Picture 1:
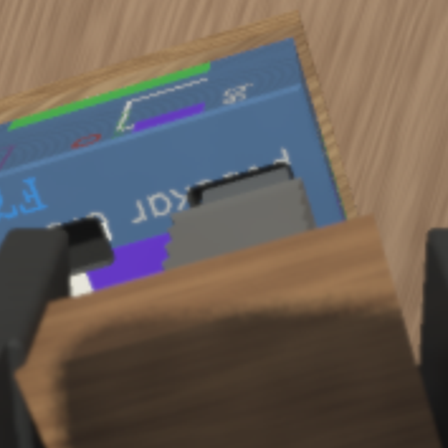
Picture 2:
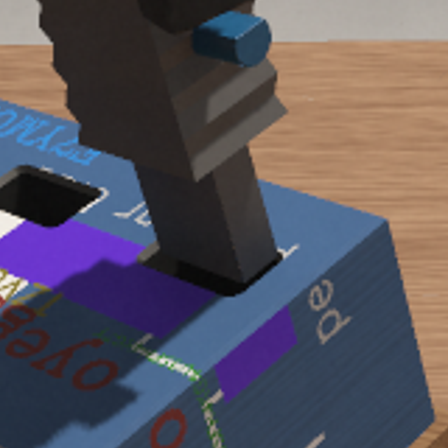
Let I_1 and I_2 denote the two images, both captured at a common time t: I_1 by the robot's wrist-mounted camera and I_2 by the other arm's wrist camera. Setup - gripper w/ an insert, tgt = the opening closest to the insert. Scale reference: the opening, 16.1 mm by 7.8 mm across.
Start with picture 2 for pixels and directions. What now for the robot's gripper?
Move the insert 1.3 mm left. Then push it straight in.

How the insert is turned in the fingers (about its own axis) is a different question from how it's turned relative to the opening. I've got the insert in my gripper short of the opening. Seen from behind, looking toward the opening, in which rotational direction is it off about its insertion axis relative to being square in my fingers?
Counter-clockwise

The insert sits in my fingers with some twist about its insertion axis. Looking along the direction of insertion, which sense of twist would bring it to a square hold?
Clockwise
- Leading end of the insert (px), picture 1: (250, 194)
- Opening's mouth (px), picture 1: (244, 200)
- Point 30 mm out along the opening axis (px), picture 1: (244, 288)
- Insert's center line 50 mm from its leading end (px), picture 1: (251, 364)
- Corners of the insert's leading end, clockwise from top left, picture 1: (205, 190), (285, 167), (295, 198), (215, 220)
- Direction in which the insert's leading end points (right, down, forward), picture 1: [0.00, -0.33, 0.94]
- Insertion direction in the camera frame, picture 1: [0.00, -0.33, 0.94]
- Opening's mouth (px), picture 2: (208, 257)
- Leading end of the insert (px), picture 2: (219, 255)
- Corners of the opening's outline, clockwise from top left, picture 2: (138, 258), (184, 223), (279, 256), (233, 294)
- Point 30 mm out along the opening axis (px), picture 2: (141, 35)
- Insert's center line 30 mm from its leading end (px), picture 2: (152, 32)
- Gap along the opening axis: 0.2 mm
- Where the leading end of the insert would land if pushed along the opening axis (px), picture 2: (219, 256)
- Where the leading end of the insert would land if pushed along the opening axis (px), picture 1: (250, 193)
